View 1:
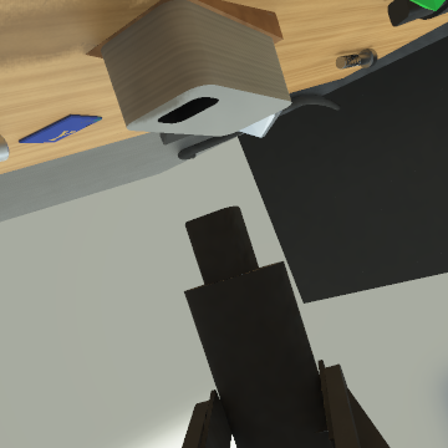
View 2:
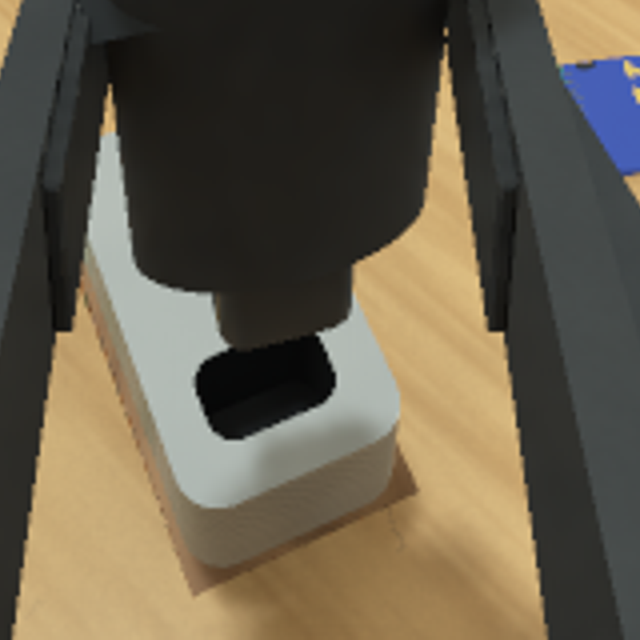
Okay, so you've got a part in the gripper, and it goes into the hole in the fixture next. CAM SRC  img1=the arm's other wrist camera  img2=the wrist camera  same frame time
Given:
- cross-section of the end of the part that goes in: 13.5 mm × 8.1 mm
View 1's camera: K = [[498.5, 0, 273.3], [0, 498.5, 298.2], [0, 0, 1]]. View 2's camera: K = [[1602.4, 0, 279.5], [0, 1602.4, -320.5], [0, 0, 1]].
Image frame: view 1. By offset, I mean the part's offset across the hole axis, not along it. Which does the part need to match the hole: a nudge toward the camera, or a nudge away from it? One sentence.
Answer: It needs a nudge away from the camera.
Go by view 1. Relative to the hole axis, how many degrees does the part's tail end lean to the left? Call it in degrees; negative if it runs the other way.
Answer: 0
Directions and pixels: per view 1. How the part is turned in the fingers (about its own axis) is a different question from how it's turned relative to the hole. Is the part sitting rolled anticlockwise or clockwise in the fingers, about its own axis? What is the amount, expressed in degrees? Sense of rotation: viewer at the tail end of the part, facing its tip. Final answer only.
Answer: anticlockwise, 14°
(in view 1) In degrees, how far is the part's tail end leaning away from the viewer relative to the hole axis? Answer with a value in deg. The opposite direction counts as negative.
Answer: 0
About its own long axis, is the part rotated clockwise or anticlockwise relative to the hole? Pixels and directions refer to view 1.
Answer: clockwise
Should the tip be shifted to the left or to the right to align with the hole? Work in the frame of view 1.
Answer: right
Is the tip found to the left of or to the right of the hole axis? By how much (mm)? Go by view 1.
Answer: left, 2.3 mm
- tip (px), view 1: [211, 214]
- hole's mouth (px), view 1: [188, 110]
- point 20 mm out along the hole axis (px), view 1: [213, 190]
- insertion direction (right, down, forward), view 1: [-0.30, -0.95, -0.11]
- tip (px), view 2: [281, 302]
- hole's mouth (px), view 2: [265, 380]
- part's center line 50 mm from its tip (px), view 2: [281, 12]
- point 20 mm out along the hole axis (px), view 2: [264, 299]
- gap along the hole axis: 25.6 mm
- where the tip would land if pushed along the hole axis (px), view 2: [281, 407]
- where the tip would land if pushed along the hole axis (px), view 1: [177, 110]
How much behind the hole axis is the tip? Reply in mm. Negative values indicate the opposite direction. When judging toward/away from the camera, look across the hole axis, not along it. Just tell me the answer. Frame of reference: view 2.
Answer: -3.0
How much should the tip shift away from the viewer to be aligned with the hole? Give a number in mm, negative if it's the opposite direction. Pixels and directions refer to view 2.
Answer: 3.0
